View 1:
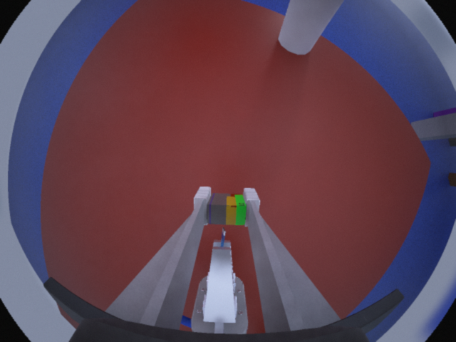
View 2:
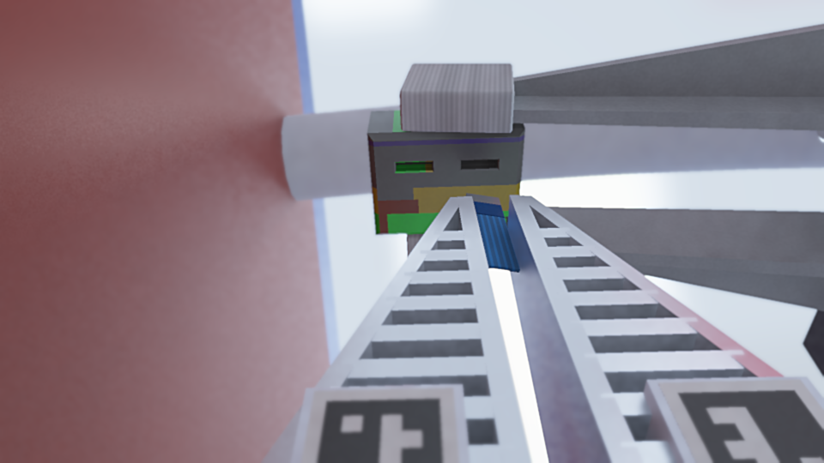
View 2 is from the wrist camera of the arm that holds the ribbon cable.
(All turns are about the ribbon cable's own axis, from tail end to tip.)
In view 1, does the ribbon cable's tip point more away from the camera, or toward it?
Toward

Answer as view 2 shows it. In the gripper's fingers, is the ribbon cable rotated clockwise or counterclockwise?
Clockwise

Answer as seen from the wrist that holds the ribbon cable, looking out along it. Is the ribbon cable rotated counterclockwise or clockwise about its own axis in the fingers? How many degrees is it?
Clockwise, 11 deg
